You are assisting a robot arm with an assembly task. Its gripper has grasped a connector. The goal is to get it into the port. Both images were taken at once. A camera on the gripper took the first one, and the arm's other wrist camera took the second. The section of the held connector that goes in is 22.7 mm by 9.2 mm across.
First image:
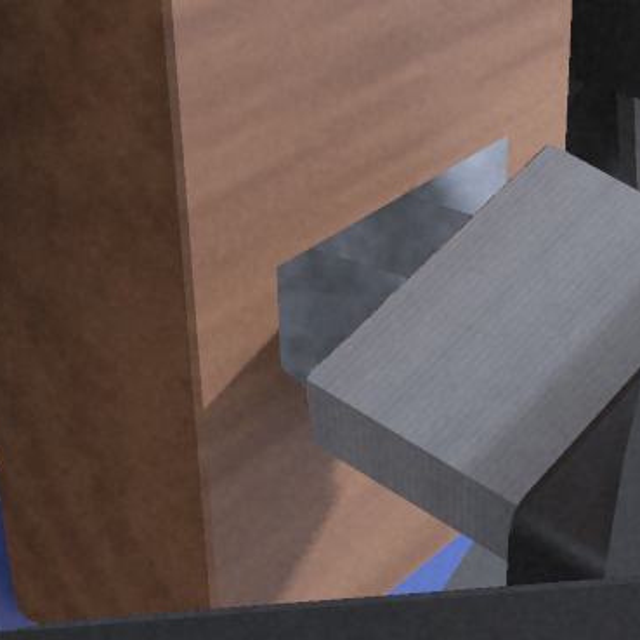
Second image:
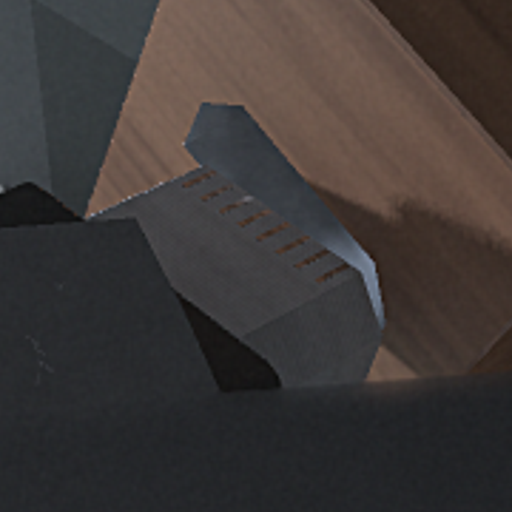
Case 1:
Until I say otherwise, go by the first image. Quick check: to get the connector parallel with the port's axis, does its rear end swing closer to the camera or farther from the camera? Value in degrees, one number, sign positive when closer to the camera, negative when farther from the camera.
5.2

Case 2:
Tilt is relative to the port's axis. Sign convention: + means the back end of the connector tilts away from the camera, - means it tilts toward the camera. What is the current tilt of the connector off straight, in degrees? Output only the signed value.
+5.2

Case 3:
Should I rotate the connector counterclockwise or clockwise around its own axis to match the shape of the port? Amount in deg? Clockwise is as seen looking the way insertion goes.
clockwise, 17.7°

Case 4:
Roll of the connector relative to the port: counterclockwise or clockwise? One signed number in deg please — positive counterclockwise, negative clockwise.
17.7

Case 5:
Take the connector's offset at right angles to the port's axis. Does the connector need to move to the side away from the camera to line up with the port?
Yes

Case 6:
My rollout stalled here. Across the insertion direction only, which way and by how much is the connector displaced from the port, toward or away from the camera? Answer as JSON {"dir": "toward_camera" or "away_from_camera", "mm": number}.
{"dir": "toward_camera", "mm": 2}

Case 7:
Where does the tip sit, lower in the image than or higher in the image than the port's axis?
lower
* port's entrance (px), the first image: (401, 274)
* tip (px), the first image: (431, 308)
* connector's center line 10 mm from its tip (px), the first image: (572, 389)
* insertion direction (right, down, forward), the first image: [-0.88, -0.33, 0.35]
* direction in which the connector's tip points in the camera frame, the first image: [-0.83, -0.50, 0.23]
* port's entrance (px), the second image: (287, 217)
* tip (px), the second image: (269, 262)
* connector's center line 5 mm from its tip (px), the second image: (225, 285)
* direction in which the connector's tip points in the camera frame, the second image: [0.78, -0.41, 0.48]
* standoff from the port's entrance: 4 mm
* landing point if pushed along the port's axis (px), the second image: (306, 241)
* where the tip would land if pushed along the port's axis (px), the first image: (377, 290)

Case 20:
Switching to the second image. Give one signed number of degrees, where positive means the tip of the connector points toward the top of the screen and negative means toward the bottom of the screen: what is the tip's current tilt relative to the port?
-2.4
